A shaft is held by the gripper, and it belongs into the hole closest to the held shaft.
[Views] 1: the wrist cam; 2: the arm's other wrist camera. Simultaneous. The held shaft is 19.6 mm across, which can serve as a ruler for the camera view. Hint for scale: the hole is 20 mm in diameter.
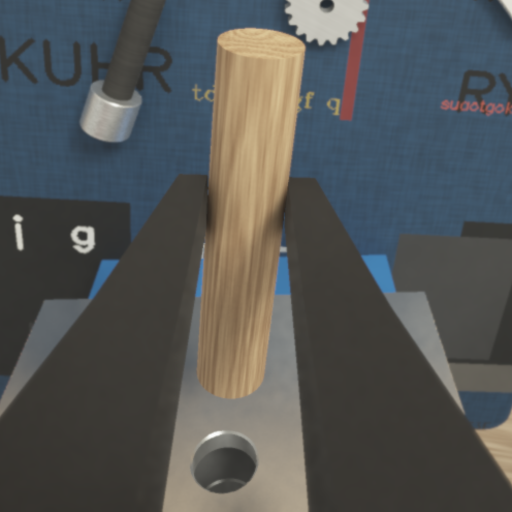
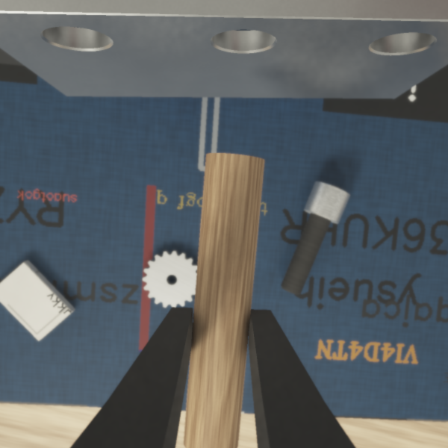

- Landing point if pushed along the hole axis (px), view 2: x=234, y=44
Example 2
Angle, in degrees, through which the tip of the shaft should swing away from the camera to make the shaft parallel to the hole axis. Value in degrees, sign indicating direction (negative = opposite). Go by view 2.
0
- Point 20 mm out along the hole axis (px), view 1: x=222, y=415
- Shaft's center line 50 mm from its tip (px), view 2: x=222, y=304
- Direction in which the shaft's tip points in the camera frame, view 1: [-0.11, 0.90, 0.43]
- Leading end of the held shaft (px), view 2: x=235, y=157
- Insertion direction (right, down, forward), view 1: [-0.01, 0.90, 0.44]
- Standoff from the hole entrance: 35.8 mm
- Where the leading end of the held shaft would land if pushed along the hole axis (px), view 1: x=234, y=453
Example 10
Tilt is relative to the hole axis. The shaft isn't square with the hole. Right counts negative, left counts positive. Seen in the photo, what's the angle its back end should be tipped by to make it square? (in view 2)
-6°
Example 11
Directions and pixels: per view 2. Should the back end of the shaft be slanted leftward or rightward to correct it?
It should be slanted rightward.
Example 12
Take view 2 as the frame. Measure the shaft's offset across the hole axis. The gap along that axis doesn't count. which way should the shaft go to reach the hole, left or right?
right
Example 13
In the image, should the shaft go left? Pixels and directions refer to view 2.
No
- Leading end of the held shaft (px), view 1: x=230, y=370
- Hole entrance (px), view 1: x=224, y=460
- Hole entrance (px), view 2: x=243, y=42
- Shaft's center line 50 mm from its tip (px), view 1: x=244, y=228
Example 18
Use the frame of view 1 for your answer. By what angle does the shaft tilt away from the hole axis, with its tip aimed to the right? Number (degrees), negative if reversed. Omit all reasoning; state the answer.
-6
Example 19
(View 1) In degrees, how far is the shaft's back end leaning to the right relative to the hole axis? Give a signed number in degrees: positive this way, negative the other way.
+6
